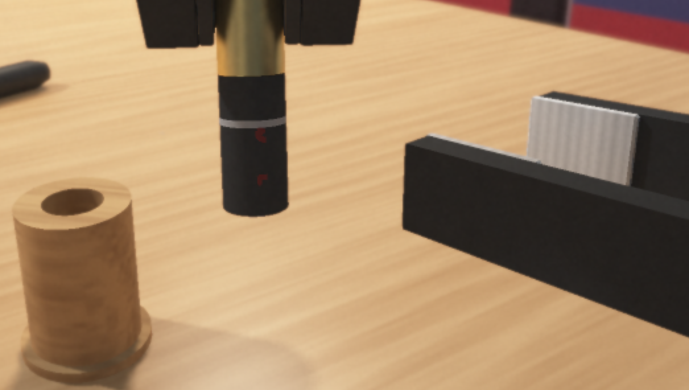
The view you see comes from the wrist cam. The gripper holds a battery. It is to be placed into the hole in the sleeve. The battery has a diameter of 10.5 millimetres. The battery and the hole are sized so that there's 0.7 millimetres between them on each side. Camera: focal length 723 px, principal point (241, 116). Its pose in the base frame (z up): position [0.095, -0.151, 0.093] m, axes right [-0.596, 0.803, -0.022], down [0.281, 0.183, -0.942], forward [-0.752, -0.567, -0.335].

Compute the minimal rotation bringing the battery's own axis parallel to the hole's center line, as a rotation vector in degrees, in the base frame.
[-7, 8, 0]
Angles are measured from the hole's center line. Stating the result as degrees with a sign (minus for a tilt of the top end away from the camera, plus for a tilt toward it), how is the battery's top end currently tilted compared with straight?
-11°
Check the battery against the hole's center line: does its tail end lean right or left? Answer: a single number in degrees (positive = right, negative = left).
1
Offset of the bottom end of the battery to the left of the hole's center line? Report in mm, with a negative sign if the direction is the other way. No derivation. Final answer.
-31.5
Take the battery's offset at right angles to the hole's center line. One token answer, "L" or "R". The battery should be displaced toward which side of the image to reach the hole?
L
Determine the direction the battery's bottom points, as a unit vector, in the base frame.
[0.14, 0.12, -0.98]
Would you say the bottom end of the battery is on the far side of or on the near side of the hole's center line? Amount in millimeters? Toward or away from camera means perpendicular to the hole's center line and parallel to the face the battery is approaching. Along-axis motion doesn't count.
near side, 26.8 mm
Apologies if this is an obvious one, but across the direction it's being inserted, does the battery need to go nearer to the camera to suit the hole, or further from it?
further
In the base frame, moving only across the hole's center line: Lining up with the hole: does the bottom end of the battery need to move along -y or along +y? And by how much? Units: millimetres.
-y, 41.2 mm
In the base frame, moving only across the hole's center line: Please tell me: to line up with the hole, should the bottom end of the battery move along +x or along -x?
+x
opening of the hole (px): (72, 201)
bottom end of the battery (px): (255, 208)
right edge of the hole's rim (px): (104, 198)
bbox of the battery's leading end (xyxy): [224, 199, 287, 217]
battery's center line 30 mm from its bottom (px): (249, 17)
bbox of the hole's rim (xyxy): [41, 188, 104, 215]
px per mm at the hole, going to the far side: 2.3
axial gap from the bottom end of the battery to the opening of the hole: 8.9 mm
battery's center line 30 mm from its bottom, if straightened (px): (252, 22)
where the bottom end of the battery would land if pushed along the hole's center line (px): (256, 257)
